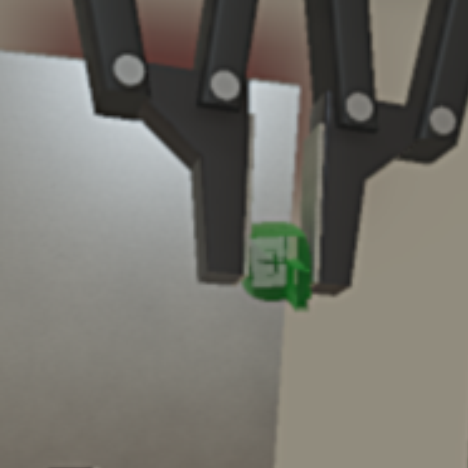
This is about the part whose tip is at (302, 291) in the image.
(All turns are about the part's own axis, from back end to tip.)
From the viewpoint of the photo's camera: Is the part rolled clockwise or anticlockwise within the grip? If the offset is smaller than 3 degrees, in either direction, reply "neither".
anticlockwise
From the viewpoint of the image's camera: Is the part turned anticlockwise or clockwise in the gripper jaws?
anticlockwise
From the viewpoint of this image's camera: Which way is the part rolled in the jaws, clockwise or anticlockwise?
anticlockwise
